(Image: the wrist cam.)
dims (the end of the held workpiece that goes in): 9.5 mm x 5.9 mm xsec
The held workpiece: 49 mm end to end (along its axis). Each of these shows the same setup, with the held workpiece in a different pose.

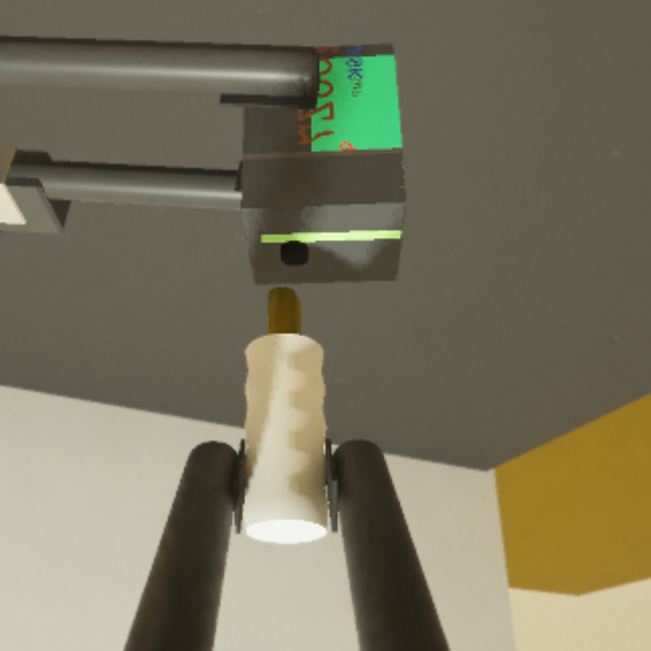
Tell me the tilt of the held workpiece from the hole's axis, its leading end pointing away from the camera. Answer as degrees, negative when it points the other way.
1
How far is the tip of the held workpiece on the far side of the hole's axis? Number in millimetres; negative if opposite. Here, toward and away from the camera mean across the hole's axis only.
0.7
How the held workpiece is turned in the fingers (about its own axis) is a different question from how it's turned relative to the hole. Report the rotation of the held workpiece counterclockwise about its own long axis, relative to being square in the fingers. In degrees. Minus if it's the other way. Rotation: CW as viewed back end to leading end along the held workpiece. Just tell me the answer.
15
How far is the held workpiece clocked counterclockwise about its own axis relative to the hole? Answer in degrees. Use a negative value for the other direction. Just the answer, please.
12
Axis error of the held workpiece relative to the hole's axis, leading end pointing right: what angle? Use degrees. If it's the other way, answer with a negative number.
-1
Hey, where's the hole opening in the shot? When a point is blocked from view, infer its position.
[294, 253]

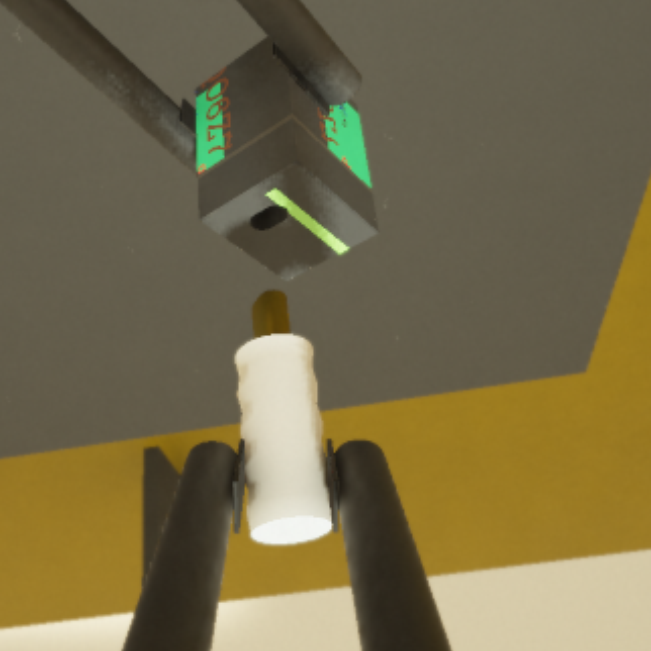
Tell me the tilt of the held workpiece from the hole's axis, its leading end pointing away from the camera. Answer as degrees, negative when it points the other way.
-1
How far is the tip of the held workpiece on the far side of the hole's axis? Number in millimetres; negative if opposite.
-2.3
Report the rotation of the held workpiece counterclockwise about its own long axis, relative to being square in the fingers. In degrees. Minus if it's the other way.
-26
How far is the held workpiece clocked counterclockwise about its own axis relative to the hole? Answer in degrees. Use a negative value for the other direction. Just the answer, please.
26
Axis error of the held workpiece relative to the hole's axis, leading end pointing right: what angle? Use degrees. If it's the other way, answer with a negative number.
-1
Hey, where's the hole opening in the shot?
[269, 217]

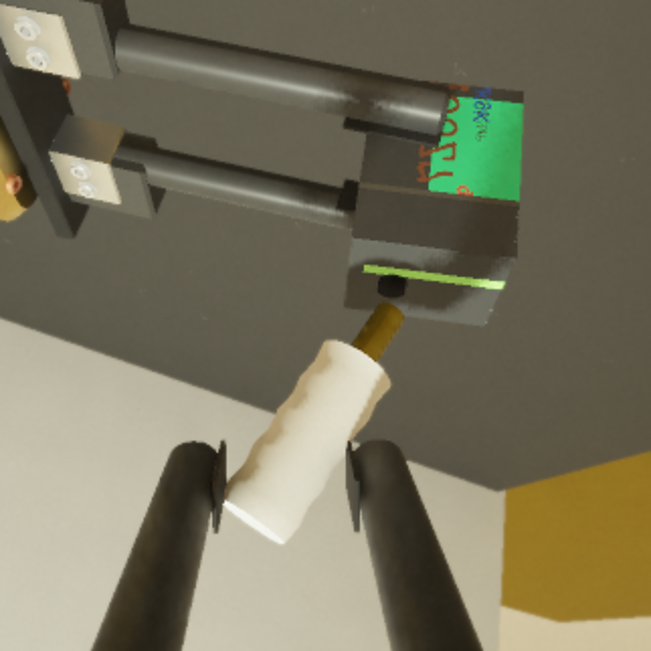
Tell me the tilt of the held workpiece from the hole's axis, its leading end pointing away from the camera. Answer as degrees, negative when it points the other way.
-4
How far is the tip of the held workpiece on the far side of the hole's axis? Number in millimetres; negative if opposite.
-7.7
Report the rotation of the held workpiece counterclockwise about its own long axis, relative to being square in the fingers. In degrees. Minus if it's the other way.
0
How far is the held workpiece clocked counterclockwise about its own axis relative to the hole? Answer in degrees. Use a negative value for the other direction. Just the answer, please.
-2
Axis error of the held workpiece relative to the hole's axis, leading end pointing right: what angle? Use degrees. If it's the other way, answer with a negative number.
25
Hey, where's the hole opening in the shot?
[392, 286]

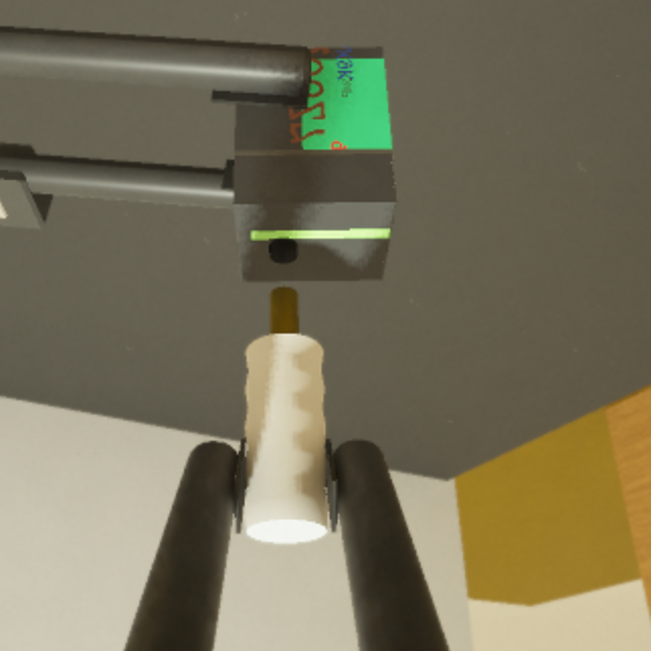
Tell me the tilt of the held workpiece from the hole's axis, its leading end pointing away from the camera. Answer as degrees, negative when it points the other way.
0
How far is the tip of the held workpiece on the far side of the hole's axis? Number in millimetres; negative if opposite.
0.1
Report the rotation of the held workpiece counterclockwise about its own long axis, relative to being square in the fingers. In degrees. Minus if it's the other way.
0
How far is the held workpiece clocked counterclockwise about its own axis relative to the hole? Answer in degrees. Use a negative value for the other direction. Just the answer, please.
0
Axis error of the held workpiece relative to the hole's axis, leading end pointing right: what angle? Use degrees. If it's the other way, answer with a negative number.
0
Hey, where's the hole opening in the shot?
[283, 250]

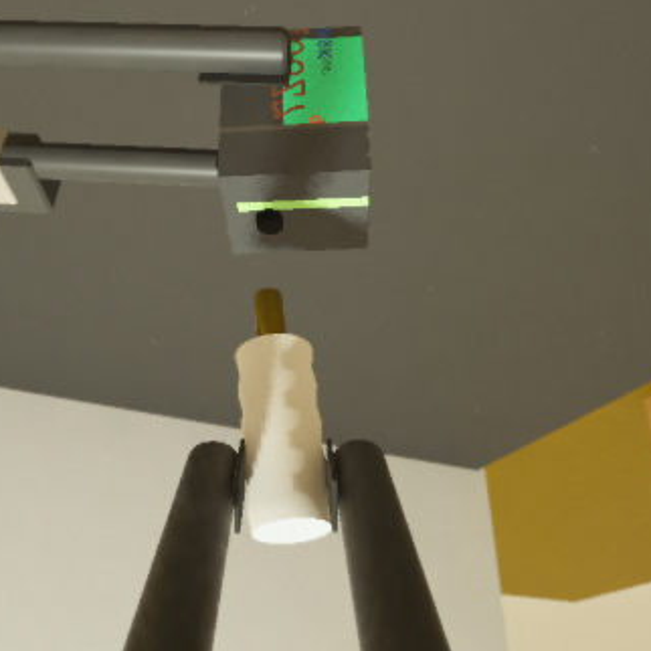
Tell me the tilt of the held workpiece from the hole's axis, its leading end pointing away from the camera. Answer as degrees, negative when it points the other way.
1
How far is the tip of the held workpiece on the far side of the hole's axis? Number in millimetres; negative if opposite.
-4.7
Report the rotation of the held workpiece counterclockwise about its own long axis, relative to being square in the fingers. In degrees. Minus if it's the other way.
5
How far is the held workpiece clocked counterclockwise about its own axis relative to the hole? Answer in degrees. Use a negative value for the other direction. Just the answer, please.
2
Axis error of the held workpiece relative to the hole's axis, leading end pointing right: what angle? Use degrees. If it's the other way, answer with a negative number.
-5
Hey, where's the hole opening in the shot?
[269, 221]

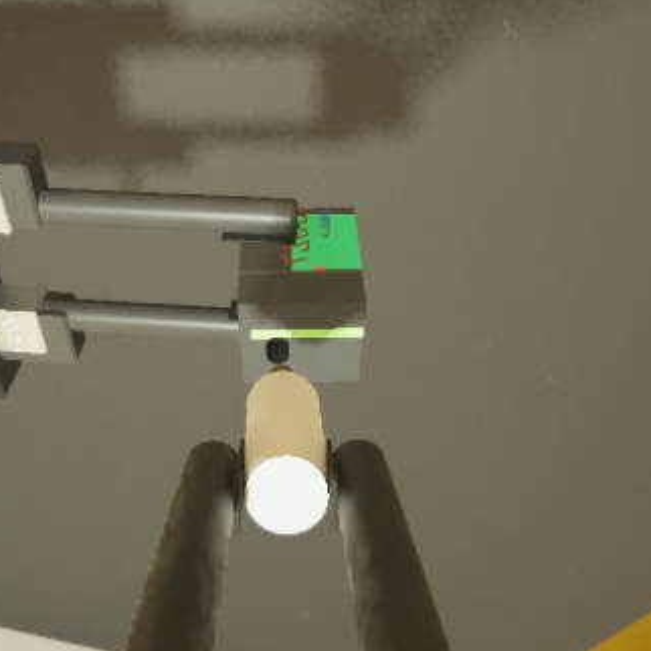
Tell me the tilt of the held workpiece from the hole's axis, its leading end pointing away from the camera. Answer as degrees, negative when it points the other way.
22
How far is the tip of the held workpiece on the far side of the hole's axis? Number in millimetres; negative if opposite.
-13.1
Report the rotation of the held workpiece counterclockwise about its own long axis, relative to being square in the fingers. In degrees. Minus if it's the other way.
6
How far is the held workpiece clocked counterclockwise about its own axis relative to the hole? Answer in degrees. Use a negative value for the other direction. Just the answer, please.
6
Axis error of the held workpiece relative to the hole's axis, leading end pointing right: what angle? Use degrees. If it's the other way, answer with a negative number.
0
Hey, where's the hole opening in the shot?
[277, 350]

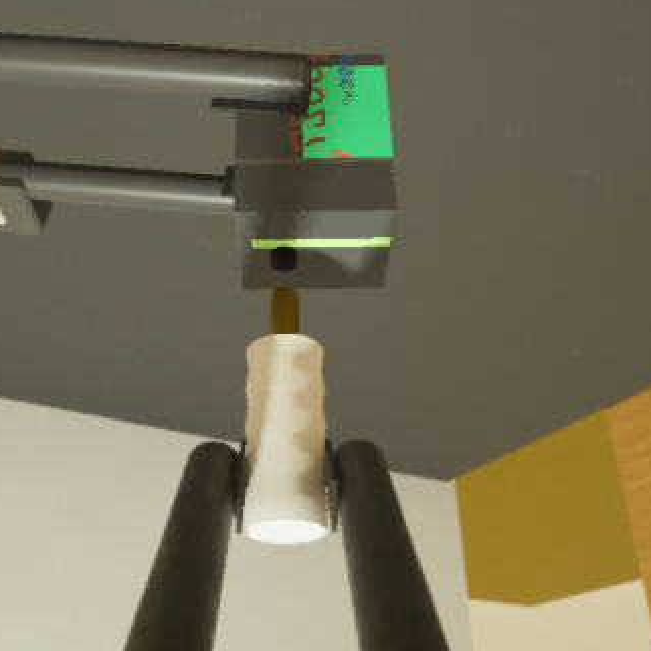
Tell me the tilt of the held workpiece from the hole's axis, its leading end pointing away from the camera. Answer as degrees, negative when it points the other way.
0
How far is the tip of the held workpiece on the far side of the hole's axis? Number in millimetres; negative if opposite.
0.0
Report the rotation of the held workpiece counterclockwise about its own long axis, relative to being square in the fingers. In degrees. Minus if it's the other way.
0
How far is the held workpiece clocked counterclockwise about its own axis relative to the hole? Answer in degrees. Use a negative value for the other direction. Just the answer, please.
0
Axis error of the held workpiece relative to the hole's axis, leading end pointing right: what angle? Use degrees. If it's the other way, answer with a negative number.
0
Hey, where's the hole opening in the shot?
[283, 259]

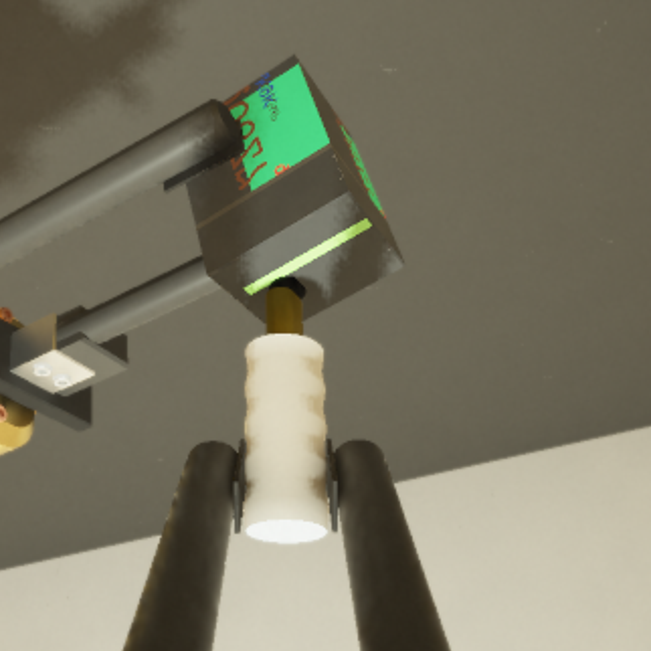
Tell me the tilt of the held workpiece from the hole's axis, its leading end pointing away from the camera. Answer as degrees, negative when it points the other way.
-5
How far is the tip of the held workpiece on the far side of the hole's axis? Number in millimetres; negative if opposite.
0.6
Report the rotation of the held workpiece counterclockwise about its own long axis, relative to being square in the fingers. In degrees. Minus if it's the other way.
26
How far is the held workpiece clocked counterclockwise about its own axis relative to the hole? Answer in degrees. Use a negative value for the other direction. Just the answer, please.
-3
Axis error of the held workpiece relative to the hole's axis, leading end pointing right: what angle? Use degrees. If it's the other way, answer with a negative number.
14
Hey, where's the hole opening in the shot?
[287, 289]
